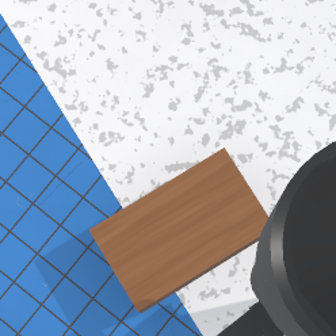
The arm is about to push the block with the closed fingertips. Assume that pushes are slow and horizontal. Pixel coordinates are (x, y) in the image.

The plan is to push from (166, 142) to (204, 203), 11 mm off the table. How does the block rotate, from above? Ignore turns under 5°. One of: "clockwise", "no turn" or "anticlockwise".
clockwise
